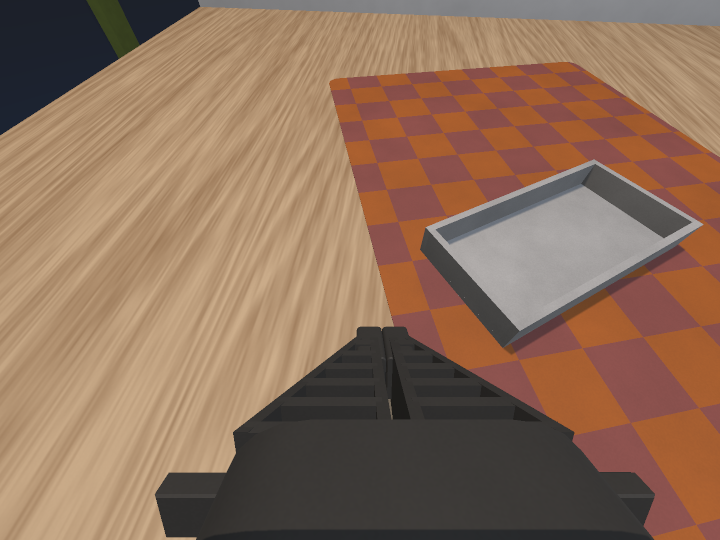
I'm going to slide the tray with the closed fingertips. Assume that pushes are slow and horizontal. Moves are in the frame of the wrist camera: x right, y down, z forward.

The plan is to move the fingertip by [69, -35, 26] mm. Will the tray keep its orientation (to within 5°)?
Yes.

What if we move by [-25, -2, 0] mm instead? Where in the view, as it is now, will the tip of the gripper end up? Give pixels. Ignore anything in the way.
[327, 339]

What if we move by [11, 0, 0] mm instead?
[404, 344]

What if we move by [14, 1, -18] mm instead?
[420, 359]

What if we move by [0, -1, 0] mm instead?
[381, 342]
